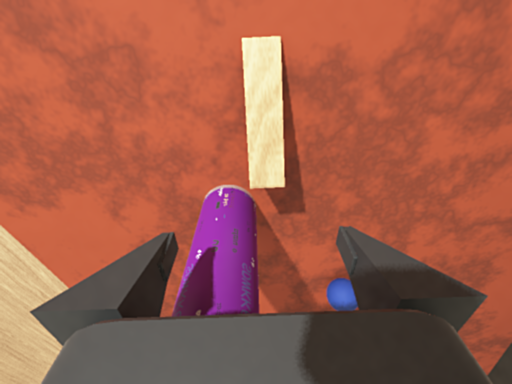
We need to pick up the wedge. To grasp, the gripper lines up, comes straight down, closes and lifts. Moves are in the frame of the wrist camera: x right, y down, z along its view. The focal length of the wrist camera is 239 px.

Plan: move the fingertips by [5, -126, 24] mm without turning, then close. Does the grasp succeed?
No.

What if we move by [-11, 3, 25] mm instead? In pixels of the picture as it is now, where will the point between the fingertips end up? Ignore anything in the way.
[240, 233]

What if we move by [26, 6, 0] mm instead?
[305, 247]
